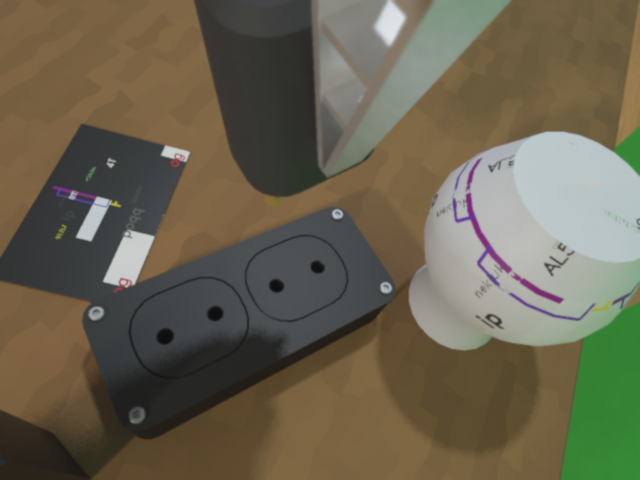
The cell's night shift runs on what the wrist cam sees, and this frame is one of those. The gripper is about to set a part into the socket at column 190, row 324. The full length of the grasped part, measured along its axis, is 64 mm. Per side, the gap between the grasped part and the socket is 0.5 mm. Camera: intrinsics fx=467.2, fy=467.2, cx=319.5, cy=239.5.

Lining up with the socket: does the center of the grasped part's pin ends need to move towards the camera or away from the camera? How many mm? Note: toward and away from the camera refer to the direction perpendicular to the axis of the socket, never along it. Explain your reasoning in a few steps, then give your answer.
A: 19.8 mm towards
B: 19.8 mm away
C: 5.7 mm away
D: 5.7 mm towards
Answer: Leading end at [304, 185], socket at [190, 324]
Gap along the axis ≈ 65.0 mm
Pushed straight in, it lands at [276, 282]
Its miss has a component of 49.4 px away from the camera
Scale that way ≈ 2.49 px/mm
Offset = 49.4 / 2.49 = 19.8 mm
Final answer: A
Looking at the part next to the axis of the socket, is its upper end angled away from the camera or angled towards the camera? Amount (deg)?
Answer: 2° towards
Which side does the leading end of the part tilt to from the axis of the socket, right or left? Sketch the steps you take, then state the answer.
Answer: Leading end at [304, 185]
50 mm back along its center line: [301, 29]
If it were straight, that would be at [349, 26]
The difference has a component of 47.8 px left
At about 5.5 px/mm, that's 47.8 / 5.5 = 8.7 mm
Its upper end leans asin(8.7 / 50) = 10° that way, so its leading end points right
Final answer: right
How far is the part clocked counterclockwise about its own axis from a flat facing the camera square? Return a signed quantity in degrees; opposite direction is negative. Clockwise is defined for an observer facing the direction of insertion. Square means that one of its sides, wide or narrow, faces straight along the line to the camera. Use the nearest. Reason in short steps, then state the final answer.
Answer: Across its leading end, its midline runs from [266, 203] to [340, 168]
Square to the camera, that would run from [261, 186] to [346, 185]
So it's rolled about 29° counterclockwise
Final answer: 29
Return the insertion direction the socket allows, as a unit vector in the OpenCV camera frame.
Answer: [-0.19, 0.48, 0.85]
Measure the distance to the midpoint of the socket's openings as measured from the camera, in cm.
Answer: 17.8 cm
